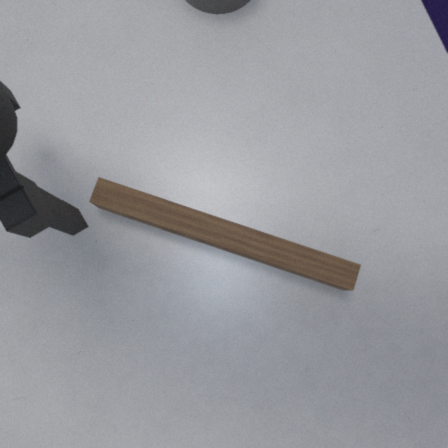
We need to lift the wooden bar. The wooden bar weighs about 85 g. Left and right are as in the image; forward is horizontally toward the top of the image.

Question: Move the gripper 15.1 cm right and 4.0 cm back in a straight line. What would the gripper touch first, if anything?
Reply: Nothing
